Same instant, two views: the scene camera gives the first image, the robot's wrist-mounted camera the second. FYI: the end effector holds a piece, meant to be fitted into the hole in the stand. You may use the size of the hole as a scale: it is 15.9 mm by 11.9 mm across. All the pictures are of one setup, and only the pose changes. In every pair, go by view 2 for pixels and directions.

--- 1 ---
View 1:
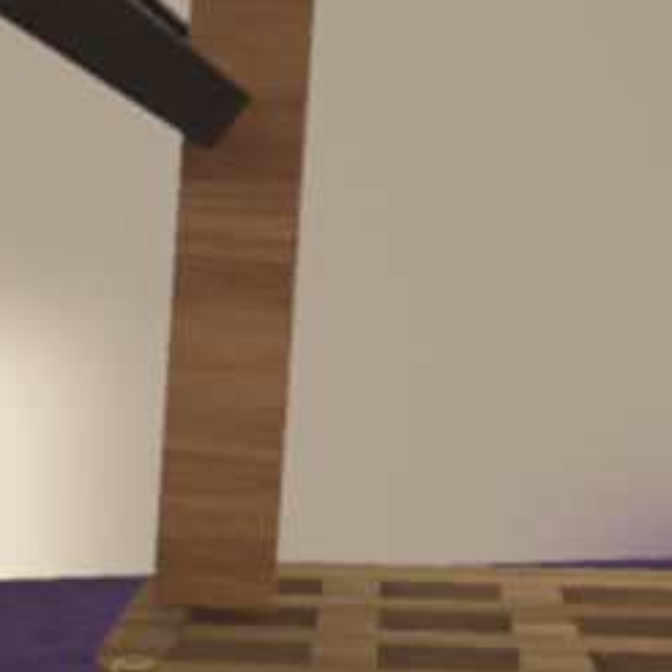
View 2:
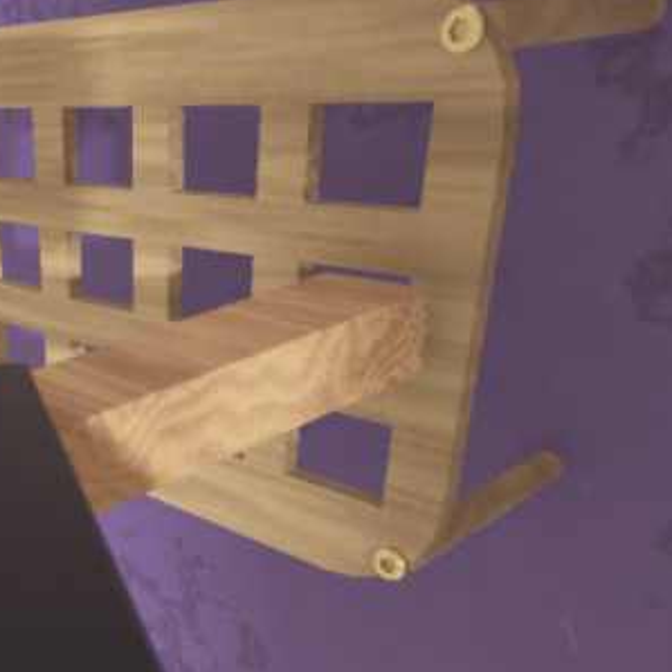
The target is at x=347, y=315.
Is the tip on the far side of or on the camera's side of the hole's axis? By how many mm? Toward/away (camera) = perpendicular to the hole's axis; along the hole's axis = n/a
4.4 mm to the camera's side

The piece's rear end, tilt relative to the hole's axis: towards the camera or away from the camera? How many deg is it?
4 deg away

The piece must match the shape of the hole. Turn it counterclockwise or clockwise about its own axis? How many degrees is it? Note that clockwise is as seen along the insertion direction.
0 deg

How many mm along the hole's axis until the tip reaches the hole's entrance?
1.7 mm

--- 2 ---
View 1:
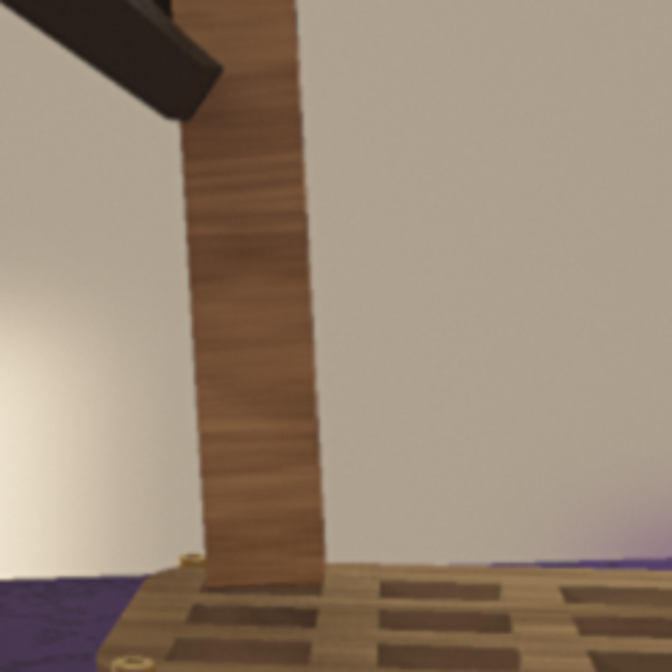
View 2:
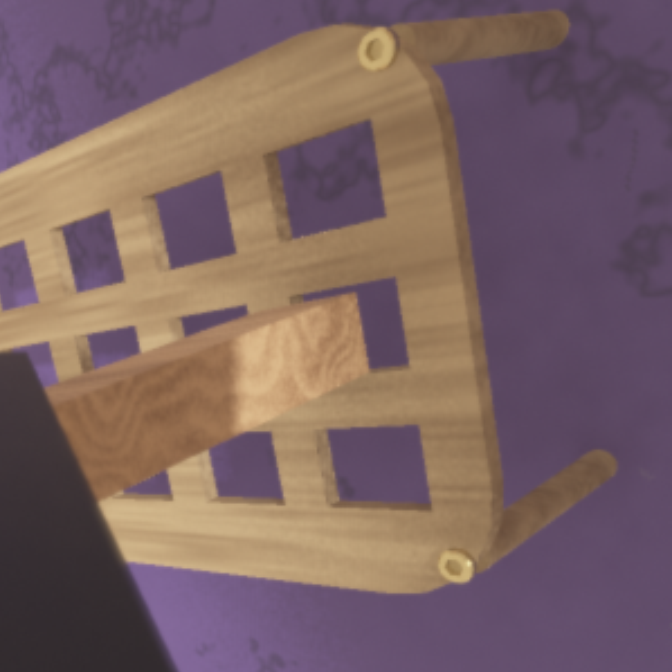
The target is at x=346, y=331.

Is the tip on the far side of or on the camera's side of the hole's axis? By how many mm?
1.8 mm to the far side

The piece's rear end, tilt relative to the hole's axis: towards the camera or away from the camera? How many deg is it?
3 deg towards

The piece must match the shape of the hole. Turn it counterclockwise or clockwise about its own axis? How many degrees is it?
0 deg

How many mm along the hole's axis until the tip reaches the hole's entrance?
4.7 mm

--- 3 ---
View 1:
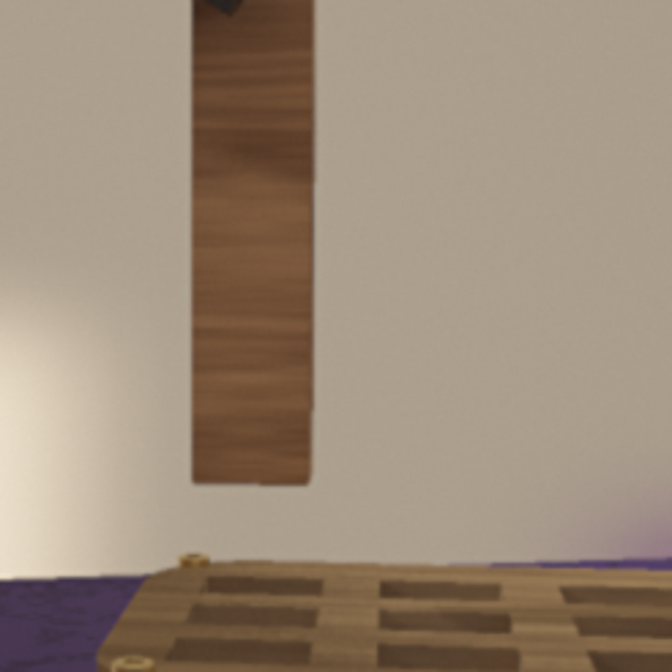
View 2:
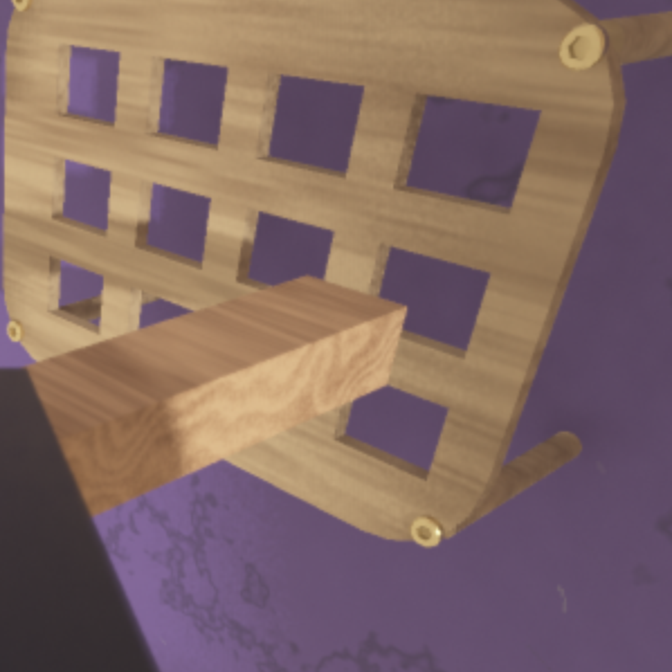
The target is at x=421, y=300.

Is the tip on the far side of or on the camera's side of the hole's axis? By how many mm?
0.0 mm

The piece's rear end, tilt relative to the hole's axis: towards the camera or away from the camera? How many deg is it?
0 deg

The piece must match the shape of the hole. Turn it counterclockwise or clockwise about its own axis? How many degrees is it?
0 deg

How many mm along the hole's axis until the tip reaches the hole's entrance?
16.9 mm

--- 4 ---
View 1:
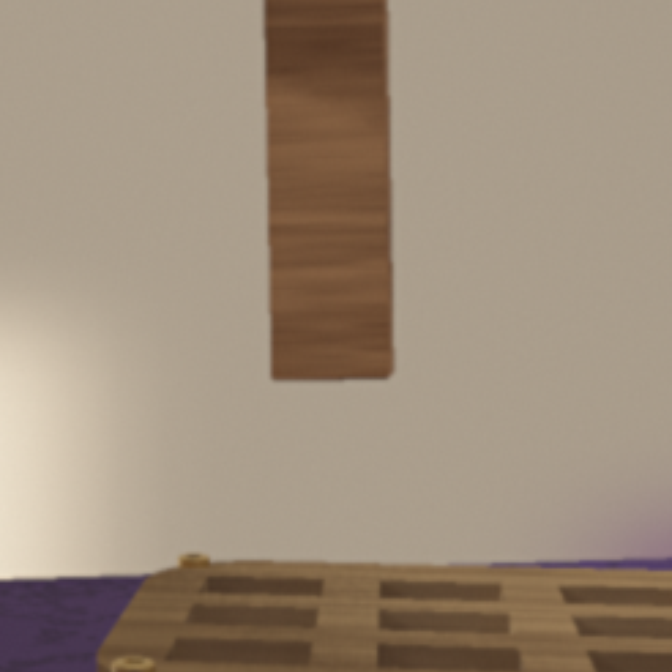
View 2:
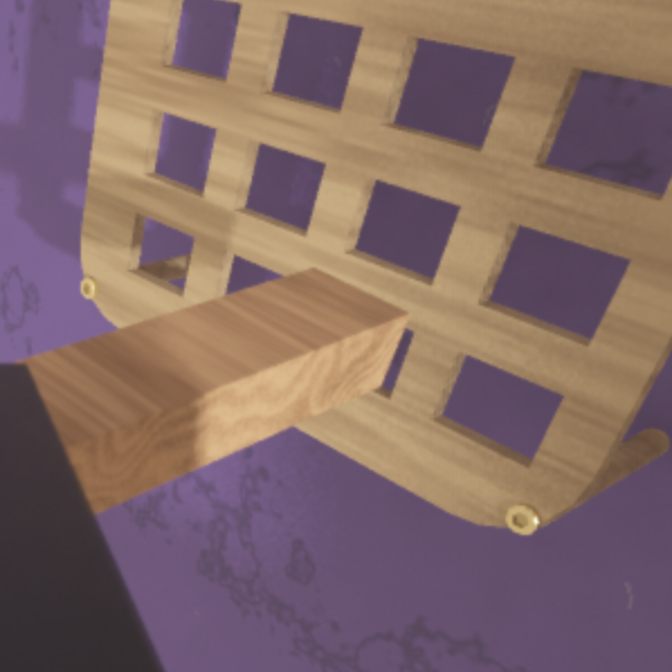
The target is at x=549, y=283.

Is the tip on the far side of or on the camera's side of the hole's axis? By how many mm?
9.9 mm to the far side

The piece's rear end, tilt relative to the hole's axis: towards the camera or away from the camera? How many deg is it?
0 deg

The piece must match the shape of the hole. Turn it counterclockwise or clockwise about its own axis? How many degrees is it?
3 deg counterclockwise

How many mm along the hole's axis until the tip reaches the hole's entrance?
29.2 mm
